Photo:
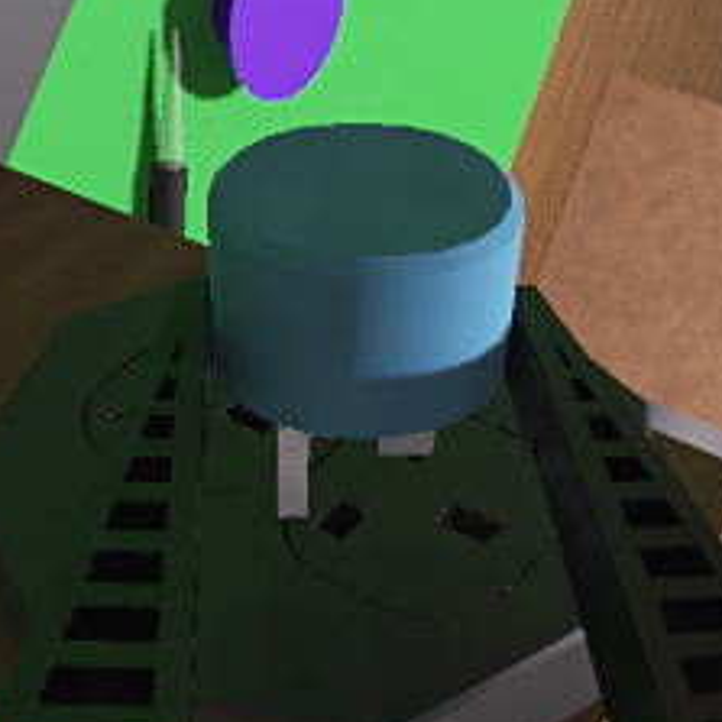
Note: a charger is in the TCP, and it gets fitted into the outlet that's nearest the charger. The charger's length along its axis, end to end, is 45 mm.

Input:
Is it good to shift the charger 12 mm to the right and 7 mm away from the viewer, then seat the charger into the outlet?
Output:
Not yet. Twist the charger 39° clockwise, as seen from its rear end. Then make that move, and push it straight in.
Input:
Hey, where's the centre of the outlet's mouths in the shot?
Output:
[429, 503]
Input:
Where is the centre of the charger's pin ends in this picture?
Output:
[353, 449]
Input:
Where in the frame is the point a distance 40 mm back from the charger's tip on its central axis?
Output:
[364, 215]
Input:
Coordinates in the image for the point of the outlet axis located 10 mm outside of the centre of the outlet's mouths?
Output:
[433, 457]
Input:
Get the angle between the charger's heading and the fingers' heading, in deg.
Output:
86°
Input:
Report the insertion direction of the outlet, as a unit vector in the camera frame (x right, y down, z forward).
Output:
[0.06, 0.81, 0.59]
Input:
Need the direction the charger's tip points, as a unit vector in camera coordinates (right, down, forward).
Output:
[0.04, 0.80, 0.59]
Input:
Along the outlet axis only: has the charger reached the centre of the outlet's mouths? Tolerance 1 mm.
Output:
no
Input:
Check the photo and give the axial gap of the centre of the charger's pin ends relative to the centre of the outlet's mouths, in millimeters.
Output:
17 mm
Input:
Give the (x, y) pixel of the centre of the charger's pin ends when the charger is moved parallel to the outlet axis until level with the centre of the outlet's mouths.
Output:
[350, 531]
